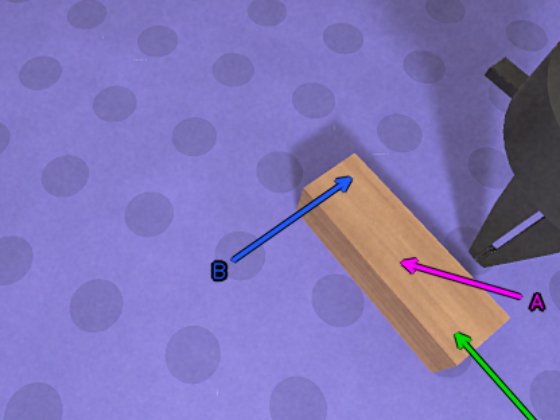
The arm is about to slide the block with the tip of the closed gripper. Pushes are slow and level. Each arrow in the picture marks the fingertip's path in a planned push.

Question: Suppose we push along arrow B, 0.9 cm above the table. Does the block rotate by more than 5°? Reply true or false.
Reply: true

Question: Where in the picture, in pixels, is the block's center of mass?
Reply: (391, 258)

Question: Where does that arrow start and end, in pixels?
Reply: From (233, 259) to (349, 179)
